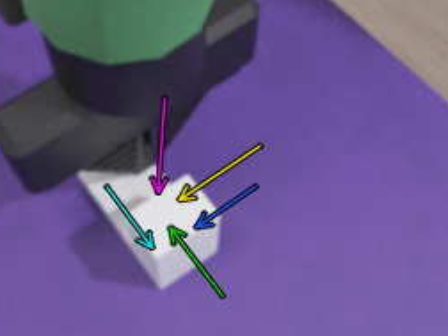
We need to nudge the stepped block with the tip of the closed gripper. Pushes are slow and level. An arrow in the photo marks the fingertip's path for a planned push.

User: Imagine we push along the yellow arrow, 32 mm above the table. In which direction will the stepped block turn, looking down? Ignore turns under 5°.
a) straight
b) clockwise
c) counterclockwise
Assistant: a
